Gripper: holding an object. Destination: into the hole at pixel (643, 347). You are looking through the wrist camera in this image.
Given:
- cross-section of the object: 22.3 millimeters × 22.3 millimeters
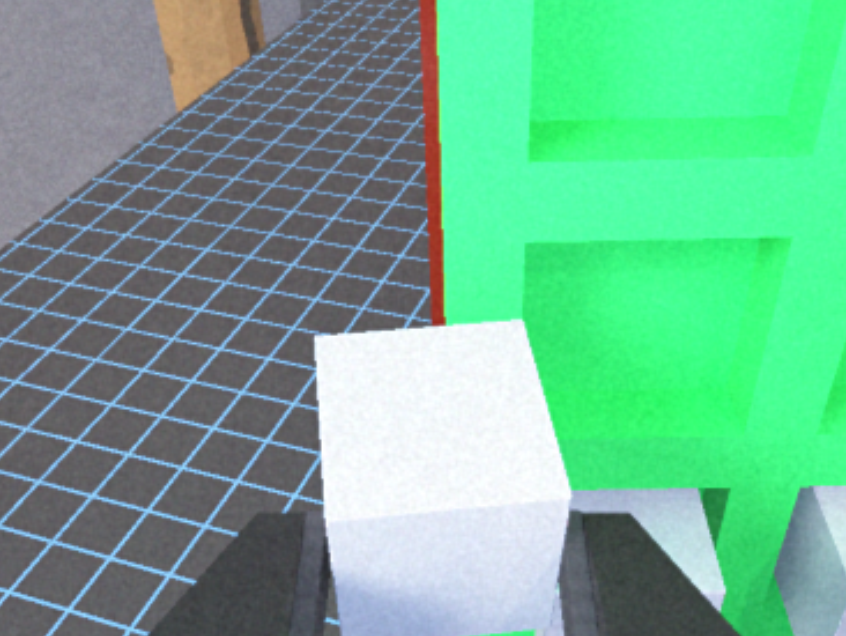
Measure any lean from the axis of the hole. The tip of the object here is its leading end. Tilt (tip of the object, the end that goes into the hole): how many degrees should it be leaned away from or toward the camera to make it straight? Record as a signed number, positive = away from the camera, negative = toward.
6°
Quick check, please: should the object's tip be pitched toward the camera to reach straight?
No
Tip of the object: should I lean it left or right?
Right.
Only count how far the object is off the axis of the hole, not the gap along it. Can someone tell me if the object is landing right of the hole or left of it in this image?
It's landing left of it.
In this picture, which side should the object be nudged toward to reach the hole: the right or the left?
It should be nudged toward the right.
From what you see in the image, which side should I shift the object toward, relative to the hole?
The right
